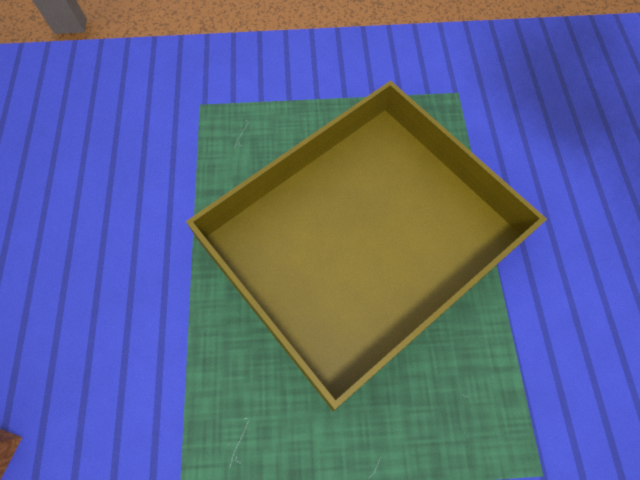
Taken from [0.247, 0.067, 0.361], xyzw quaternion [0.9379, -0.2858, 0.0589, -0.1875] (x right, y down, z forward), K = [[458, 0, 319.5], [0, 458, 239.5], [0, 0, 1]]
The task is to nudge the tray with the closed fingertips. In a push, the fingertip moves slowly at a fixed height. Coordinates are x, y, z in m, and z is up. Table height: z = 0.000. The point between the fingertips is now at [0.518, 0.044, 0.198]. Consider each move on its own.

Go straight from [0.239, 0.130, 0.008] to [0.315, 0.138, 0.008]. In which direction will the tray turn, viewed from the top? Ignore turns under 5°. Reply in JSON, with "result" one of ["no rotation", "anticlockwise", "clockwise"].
{"result": "anticlockwise"}

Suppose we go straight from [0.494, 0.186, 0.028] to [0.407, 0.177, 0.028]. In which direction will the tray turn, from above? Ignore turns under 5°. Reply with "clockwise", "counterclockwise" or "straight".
straight

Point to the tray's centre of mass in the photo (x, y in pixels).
[363, 233]

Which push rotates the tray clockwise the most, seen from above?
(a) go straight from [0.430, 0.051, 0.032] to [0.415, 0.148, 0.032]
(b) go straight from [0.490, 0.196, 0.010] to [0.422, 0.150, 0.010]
(b)

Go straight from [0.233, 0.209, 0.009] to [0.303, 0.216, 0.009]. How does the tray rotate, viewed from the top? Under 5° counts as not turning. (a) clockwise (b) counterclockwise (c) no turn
a

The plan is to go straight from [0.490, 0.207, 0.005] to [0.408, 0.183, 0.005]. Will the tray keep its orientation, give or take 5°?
Yes.

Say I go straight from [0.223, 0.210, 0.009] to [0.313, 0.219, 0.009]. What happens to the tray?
It slides, and turns clockwise by about 10° (seen from above).

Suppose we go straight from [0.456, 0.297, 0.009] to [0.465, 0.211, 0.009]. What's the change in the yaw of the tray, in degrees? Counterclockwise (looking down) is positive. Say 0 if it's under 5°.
-22

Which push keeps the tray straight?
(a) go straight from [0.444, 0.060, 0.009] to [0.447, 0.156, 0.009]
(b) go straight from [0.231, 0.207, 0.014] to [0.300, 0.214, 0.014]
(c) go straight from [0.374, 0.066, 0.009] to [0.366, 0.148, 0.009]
(c)
